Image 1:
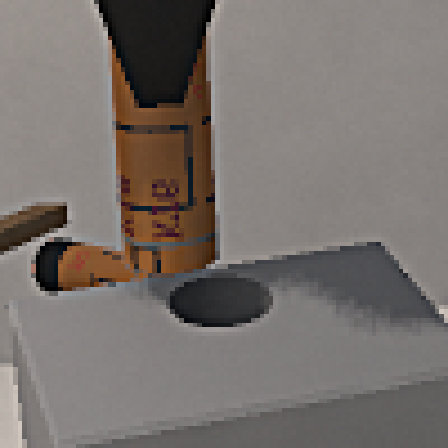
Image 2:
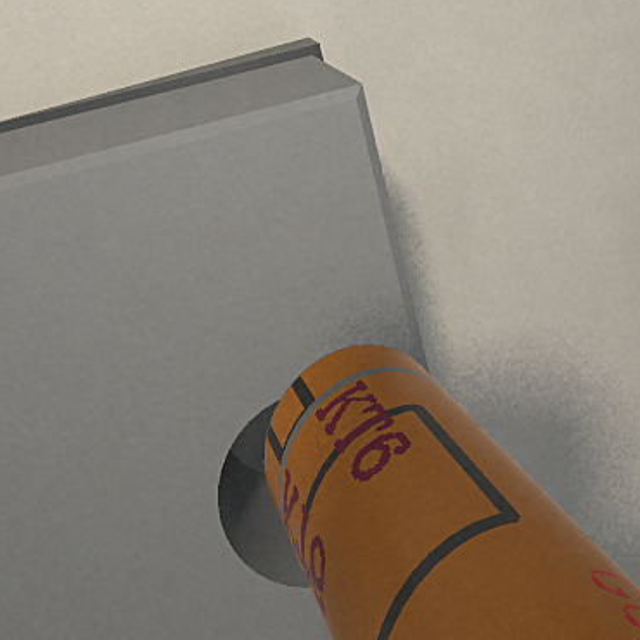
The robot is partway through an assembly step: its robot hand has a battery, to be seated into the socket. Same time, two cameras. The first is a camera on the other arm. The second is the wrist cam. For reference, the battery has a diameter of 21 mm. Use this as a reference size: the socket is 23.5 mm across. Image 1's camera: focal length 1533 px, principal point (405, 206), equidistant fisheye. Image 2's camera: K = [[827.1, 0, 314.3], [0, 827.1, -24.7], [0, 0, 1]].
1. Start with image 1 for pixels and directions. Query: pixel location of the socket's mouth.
(220, 300)

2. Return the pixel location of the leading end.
(171, 259)

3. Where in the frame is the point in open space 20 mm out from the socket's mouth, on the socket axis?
(217, 219)

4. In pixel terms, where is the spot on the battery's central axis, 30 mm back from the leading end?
(163, 127)

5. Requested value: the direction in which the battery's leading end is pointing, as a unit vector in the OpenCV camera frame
[0.01, 0.95, 0.30]

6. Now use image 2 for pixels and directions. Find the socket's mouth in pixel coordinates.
(316, 488)

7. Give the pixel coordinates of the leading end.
(356, 440)

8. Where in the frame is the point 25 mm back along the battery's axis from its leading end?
(461, 597)

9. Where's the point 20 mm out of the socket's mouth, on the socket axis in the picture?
(346, 613)

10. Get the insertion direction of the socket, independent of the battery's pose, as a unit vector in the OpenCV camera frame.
[-0.14, 0.01, 0.99]

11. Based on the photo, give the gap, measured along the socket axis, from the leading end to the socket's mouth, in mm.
9.2 mm

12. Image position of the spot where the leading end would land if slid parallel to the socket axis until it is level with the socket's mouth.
(341, 399)

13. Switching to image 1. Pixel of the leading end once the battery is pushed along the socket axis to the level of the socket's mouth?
(173, 296)

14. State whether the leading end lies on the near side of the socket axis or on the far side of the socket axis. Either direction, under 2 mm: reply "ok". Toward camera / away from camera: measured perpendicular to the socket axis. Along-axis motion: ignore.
Far side

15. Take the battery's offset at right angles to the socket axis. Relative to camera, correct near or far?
Near

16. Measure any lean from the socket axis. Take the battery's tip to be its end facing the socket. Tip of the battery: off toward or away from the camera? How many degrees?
Toward, 9°

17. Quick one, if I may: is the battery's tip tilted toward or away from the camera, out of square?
Toward

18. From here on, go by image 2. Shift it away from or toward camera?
Away

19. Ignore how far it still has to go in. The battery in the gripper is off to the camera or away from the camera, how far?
To the camera, 9.1 mm.
